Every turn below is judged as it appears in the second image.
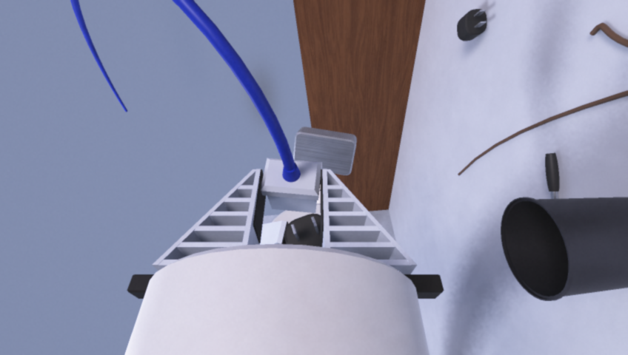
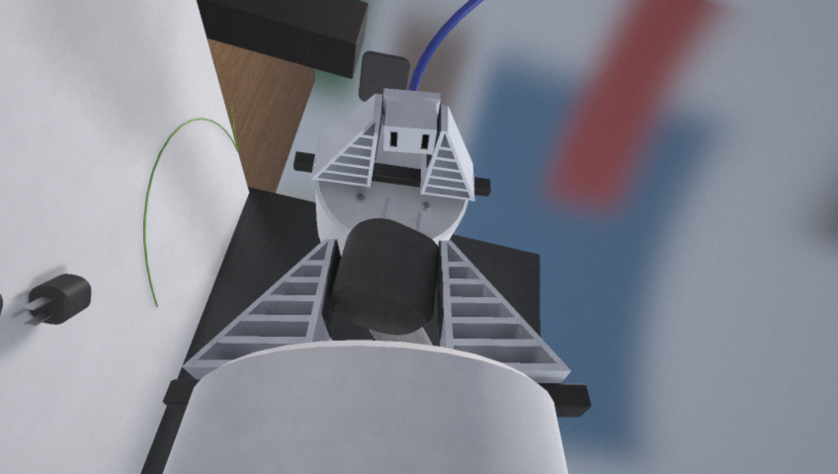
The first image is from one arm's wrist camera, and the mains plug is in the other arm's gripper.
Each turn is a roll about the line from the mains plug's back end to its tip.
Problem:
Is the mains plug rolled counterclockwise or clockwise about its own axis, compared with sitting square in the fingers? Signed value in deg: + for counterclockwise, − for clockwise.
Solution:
-30

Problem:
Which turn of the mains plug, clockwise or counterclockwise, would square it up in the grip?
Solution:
Counterclockwise
